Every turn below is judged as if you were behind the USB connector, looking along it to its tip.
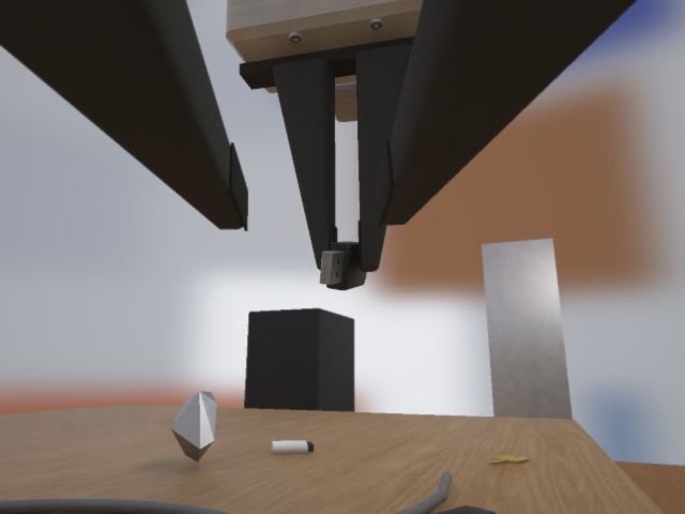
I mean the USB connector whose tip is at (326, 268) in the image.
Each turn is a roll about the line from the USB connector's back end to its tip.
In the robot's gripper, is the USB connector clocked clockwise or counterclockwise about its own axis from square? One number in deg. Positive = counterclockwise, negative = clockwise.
10
